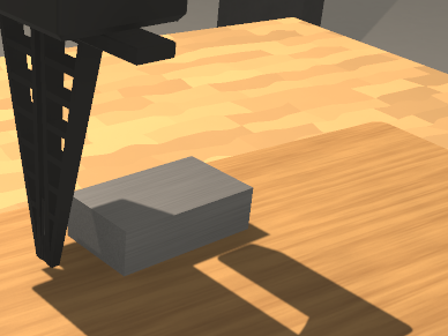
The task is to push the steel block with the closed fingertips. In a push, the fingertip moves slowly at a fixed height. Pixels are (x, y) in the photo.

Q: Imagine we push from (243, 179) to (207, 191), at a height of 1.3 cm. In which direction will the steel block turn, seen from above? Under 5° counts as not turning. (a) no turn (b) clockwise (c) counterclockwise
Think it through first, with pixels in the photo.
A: In the photo, it goes mostly left.
The center of mass is at (160, 211).
The push's line passes through the center of mass.
Pushing left, through the center of mass, slides it with almost no turn.
Answer: a
